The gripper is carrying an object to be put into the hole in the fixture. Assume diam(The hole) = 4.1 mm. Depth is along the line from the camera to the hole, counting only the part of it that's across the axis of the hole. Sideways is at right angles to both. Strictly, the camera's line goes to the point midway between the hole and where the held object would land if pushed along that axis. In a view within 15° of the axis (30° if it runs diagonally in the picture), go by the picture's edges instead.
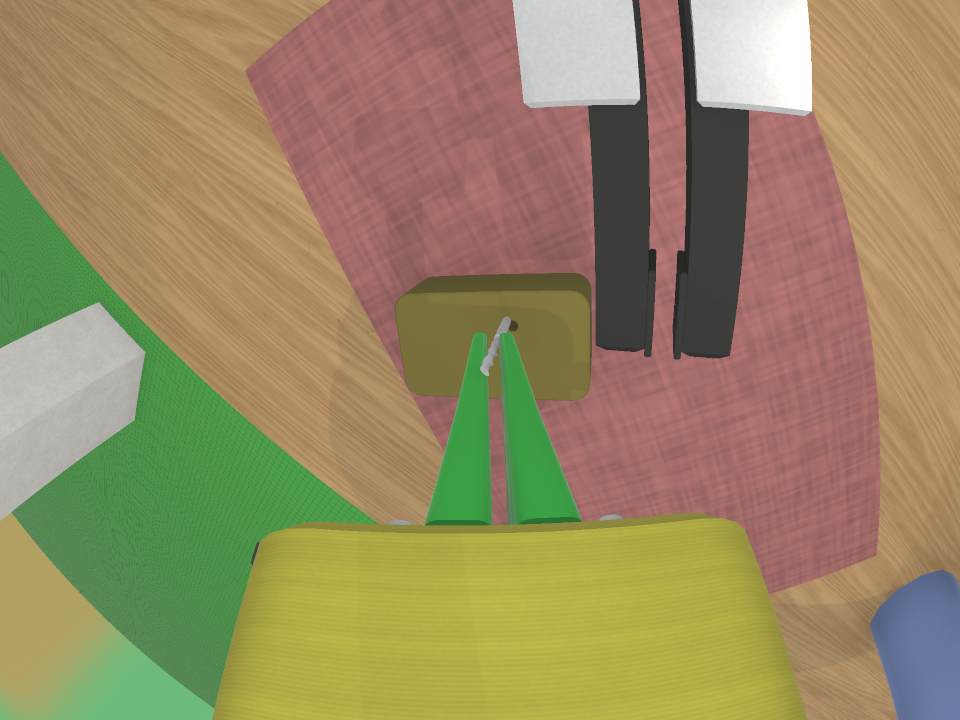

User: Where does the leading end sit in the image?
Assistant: (506, 320)
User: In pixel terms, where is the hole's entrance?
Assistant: (512, 326)
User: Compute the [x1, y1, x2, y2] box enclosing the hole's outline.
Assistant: [507, 321, 517, 331]
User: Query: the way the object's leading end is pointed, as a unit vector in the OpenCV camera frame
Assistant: [0.16, -0.32, 0.93]
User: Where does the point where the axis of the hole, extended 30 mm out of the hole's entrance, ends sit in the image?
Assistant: (496, 356)
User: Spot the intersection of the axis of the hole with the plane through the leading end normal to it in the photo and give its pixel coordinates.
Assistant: (511, 327)
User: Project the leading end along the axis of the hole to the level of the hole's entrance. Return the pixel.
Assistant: (507, 319)
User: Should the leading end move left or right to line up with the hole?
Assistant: Right
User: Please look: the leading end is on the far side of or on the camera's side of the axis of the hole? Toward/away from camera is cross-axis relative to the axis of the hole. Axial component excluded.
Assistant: Camera's side
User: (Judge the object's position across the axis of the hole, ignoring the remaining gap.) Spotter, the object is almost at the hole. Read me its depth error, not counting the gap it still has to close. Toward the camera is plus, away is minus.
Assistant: +1.4 mm
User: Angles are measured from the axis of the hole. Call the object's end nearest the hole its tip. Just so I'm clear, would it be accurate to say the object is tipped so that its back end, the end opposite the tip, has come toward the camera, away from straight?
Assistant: Yes
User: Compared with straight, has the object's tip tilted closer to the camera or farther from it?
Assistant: Farther from the camera.
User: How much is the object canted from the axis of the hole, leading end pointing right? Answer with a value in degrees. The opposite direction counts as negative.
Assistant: -2
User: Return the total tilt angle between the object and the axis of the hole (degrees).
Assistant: 6
